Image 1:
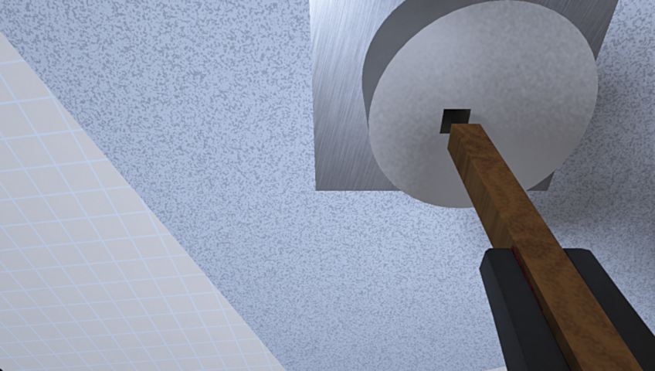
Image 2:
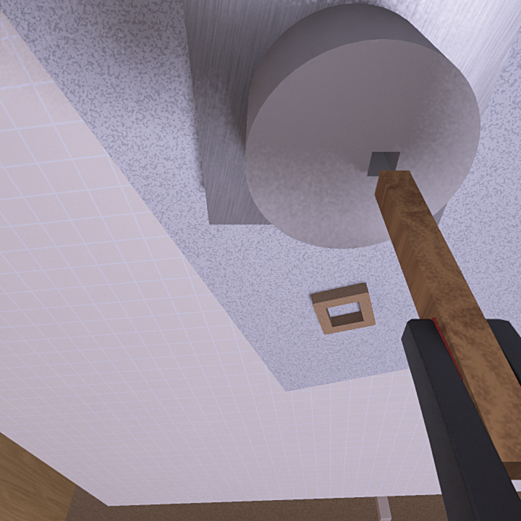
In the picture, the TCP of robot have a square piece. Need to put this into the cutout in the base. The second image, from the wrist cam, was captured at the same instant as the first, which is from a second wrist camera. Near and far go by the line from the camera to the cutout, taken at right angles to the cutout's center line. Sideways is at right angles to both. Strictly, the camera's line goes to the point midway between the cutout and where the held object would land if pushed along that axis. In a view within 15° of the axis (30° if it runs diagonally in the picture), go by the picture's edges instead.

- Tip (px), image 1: (463, 136)
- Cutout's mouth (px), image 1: (455, 121)
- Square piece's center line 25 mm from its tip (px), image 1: (485, 176)
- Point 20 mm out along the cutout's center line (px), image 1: (470, 148)
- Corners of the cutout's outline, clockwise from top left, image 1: (443, 109), (471, 109), (465, 133), (439, 133)
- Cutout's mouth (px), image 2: (383, 164)
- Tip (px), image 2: (391, 182)
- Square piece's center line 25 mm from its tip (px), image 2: (412, 231)
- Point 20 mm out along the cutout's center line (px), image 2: (397, 197)
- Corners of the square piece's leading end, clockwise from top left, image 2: (380, 170), (409, 170), (401, 194), (374, 194)
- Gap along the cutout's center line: 11.5 mm
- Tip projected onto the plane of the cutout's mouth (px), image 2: (383, 164)
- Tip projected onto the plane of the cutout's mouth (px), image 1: (454, 121)
